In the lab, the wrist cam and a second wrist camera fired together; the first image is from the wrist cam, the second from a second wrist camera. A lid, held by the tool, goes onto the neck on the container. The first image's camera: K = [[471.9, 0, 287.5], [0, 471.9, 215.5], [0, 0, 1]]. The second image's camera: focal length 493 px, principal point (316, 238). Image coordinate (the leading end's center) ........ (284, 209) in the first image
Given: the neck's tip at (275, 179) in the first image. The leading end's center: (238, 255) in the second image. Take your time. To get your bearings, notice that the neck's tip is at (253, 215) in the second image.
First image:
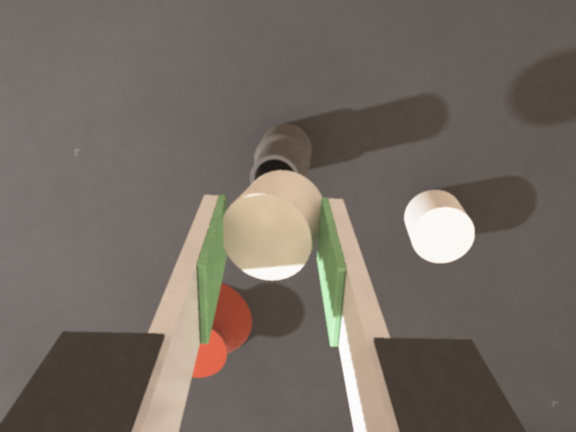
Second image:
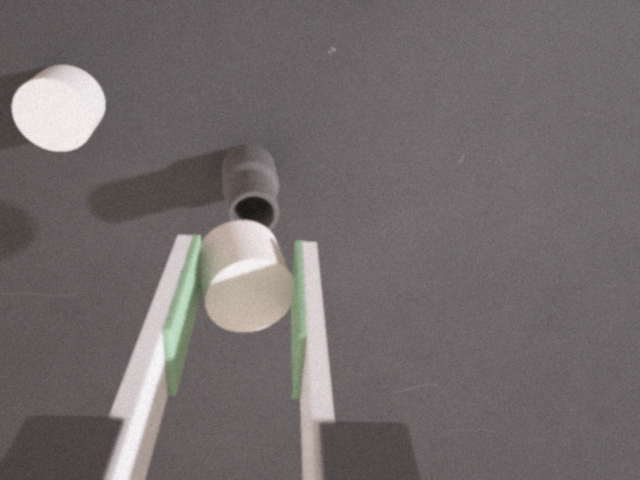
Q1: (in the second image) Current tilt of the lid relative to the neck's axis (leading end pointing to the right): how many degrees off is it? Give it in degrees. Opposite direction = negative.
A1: -9
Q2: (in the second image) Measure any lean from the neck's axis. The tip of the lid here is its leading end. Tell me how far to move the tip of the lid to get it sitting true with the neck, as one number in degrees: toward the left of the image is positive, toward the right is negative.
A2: -9°
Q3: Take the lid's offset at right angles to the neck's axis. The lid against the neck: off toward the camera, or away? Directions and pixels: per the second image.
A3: toward the camera
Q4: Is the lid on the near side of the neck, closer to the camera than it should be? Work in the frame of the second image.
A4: Yes
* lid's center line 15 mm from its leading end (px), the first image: (269, 232)
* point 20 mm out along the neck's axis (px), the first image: (266, 203)
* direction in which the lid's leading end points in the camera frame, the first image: [0.24, -0.37, 0.90]
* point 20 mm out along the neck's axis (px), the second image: (257, 249)
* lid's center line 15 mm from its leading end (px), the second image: (249, 288)
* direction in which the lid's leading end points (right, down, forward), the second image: [-0.30, -0.51, 0.80]
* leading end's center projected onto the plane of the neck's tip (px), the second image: (236, 214)
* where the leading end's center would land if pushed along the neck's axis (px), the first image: (292, 181)
